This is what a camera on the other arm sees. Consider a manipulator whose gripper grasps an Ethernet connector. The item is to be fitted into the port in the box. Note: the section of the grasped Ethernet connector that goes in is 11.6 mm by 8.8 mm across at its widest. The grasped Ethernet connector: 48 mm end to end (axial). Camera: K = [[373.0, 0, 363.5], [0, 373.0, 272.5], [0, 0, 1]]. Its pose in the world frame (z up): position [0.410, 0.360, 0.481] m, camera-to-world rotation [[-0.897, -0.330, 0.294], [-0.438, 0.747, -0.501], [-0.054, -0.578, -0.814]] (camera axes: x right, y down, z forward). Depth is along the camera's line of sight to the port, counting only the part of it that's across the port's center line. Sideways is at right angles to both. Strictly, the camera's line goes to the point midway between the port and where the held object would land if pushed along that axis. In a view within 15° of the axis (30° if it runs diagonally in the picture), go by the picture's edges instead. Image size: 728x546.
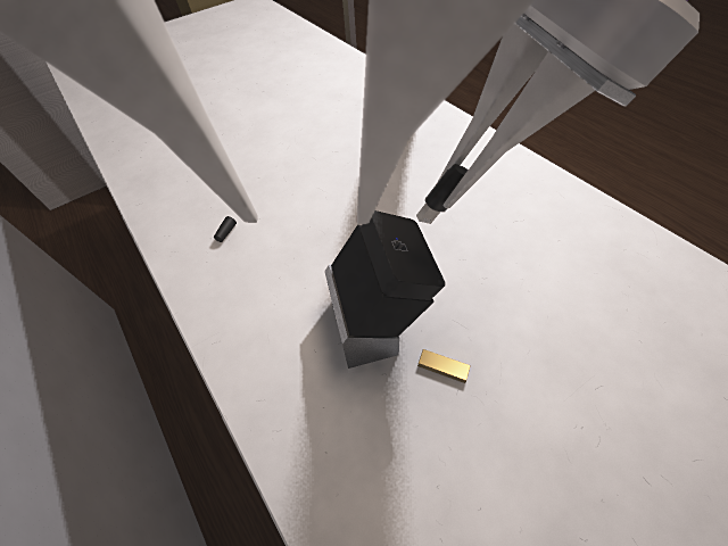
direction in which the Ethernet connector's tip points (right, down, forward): [-0.47, 0.61, 0.64]
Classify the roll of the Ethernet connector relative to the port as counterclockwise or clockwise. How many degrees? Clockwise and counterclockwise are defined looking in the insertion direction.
Hard to tell from this view: somewhere between 20° clockwise and 15° counterclockwise. I'd look again from closer, or from another side.
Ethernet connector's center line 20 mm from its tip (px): (438, 200)
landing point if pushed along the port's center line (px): (400, 248)
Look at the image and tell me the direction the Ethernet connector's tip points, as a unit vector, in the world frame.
[0.40, 0.35, -0.85]
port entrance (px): (399, 246)
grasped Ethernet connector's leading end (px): (423, 219)
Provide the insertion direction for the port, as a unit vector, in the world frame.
[0.40, 0.35, -0.85]
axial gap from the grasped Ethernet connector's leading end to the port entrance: 33.0 mm
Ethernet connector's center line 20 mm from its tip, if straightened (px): (438, 200)
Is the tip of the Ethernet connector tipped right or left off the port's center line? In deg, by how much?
0°
